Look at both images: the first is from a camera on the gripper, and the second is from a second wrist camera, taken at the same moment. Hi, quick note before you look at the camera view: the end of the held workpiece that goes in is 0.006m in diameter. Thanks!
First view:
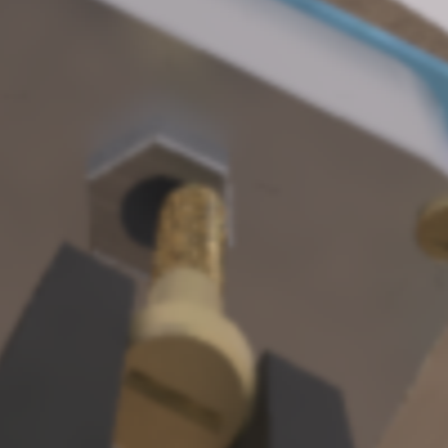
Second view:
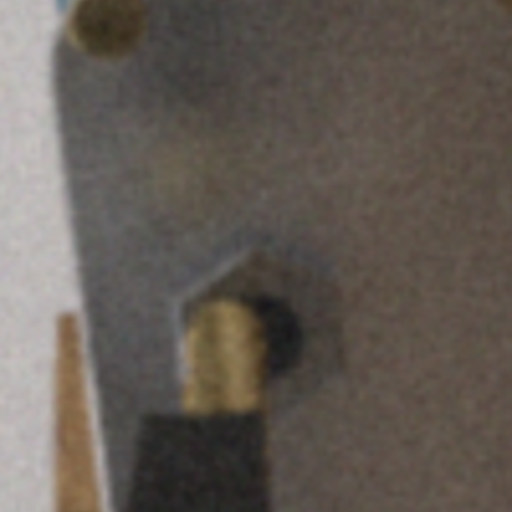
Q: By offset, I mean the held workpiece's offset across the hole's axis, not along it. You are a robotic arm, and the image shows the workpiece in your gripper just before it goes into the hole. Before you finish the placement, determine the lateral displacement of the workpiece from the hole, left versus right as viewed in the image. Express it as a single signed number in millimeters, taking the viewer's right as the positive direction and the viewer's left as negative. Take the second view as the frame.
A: -2.6 mm
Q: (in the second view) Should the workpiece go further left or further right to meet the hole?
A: right
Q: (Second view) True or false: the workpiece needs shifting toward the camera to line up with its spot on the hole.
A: False
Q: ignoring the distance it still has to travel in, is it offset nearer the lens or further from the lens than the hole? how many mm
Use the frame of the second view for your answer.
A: nearer the lens, 2.1 mm
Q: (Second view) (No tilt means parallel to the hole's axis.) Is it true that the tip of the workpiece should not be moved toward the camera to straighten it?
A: Yes
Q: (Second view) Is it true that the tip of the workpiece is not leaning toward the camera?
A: No
